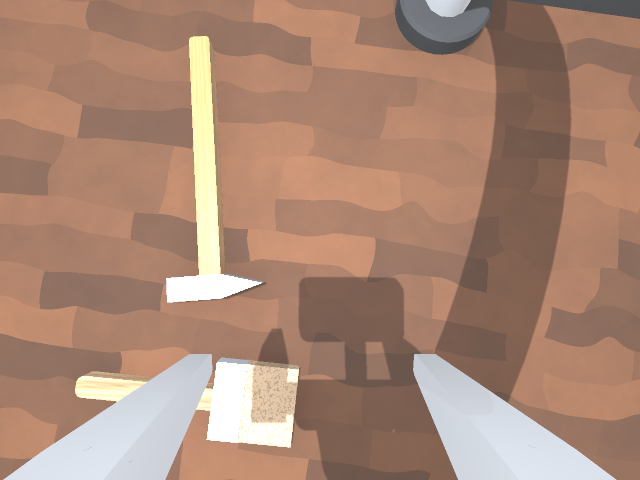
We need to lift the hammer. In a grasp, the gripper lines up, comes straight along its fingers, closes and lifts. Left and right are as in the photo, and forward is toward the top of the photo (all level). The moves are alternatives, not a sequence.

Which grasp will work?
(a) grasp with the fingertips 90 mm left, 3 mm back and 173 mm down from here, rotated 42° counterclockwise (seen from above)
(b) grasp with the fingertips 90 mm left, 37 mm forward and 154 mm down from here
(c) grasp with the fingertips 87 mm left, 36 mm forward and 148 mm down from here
(b)

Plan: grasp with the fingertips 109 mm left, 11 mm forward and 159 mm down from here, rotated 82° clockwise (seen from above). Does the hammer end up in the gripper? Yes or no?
Yes

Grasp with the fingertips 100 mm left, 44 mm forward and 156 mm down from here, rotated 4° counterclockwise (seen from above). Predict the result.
It's held firmly, and lifts cleanly.

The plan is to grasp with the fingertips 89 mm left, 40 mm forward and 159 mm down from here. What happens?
It's held firmly, and lifts cleanly.

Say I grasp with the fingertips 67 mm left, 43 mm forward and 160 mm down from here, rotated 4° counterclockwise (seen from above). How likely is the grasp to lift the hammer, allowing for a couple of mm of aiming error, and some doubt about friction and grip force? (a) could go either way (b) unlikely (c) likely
c

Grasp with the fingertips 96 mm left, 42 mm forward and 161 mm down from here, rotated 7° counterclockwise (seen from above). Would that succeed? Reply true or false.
true
